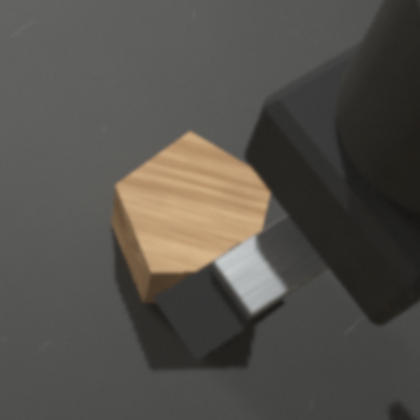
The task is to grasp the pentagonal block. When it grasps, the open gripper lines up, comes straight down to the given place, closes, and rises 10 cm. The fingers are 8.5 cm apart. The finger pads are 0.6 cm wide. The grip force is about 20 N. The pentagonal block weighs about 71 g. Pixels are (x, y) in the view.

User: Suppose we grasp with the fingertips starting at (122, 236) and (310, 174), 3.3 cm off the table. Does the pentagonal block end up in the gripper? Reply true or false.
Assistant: true
